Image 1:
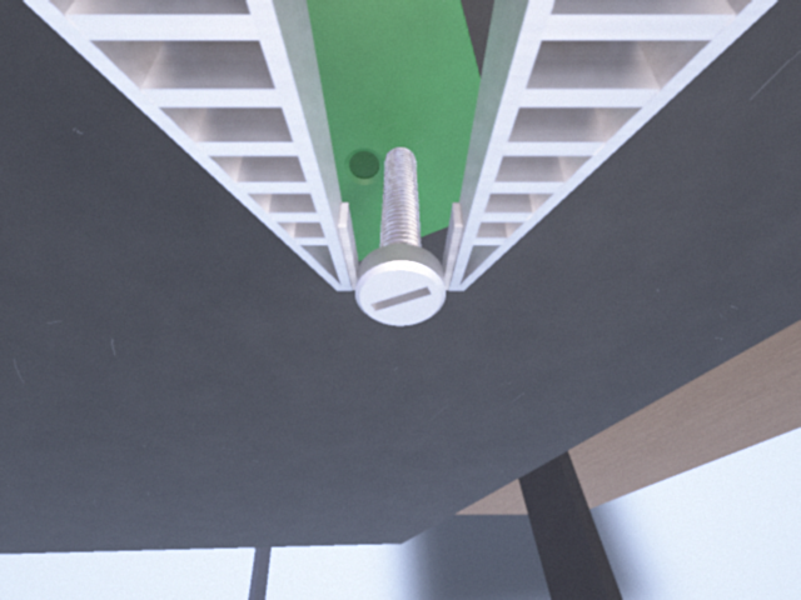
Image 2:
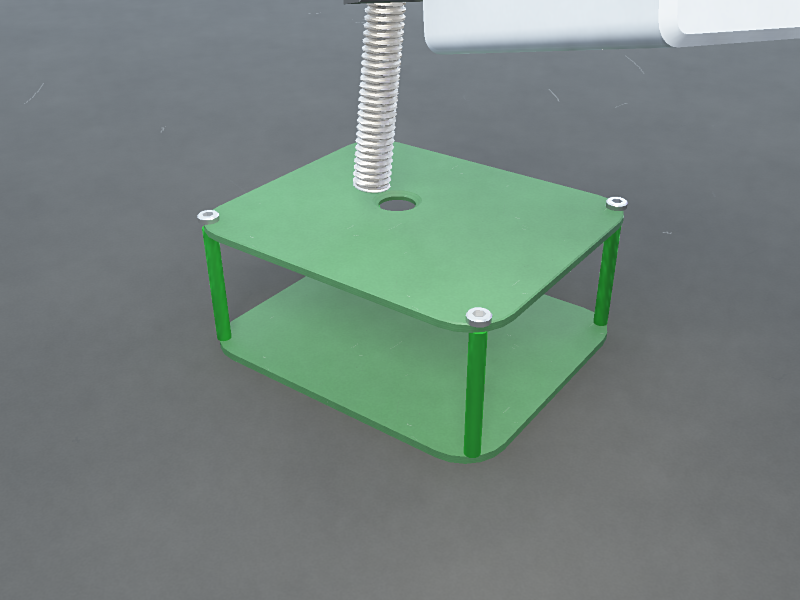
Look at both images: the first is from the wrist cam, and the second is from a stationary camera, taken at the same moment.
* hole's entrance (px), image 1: (364, 167)
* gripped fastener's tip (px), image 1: (400, 161)
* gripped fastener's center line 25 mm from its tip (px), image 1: (400, 196)
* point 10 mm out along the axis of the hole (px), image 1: (365, 180)
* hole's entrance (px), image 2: (397, 200)
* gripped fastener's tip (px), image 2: (371, 186)
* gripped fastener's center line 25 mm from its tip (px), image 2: (377, 109)
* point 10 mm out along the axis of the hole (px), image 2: (396, 172)
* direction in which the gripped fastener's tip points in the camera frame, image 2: [-0.09, 0.85, 0.51]
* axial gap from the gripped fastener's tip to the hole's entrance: 11.4 mm
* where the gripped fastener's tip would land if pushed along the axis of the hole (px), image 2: (372, 218)
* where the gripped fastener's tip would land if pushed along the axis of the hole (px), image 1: (398, 147)
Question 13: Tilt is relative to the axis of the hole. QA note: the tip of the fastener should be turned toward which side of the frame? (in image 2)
Right
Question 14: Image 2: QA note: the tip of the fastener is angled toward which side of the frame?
Left
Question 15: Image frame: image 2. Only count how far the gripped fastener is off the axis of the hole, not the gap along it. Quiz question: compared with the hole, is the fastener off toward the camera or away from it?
Toward it
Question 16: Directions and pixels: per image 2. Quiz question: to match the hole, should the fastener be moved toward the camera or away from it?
Away from it
